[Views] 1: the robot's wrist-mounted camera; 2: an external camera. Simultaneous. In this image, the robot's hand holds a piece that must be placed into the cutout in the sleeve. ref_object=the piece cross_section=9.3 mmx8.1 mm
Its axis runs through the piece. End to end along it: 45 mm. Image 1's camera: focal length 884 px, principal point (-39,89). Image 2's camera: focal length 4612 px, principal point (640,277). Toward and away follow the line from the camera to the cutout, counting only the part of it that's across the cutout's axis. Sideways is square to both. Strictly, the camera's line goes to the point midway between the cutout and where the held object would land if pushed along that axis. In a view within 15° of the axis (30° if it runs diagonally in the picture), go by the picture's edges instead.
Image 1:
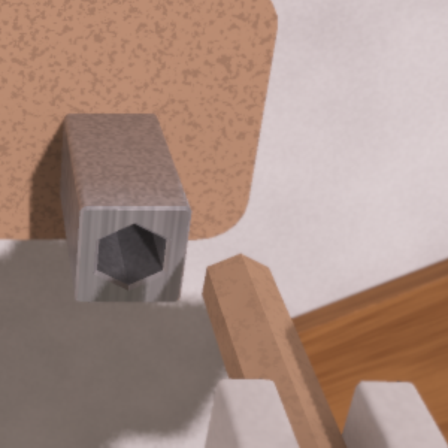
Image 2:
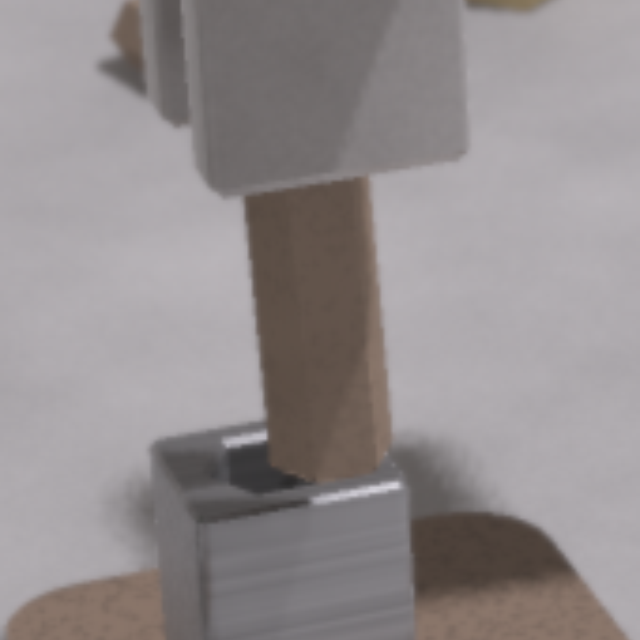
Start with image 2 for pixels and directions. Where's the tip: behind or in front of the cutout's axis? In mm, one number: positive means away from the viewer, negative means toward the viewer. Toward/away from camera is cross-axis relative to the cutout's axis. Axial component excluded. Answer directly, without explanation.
-11.8

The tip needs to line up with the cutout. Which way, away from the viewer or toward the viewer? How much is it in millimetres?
11.8 mm away

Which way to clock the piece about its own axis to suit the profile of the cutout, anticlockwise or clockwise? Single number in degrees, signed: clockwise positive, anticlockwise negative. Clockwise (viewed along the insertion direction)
-1

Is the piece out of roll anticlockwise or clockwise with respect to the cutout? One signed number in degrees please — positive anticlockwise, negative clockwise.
-1

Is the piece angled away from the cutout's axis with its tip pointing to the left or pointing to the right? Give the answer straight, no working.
right

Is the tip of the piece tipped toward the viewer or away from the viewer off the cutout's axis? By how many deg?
0 degrees
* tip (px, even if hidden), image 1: (233,277)
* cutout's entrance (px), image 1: (131,257)
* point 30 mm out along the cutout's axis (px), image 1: (174,432)
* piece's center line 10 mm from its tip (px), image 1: (254,332)
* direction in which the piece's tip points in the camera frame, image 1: [0.02, -0.49, 0.87]
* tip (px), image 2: (332,459)
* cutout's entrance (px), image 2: (276,459)
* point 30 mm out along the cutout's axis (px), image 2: (251,93)
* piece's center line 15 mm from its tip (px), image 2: (314,273)
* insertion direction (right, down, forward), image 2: [0.03, 0.91, 0.41]
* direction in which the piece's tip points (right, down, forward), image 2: [0.06, 0.91, 0.42]
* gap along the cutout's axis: 5.5 mm
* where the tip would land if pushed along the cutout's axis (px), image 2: (336,526)
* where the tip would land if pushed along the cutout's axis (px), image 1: (223,251)
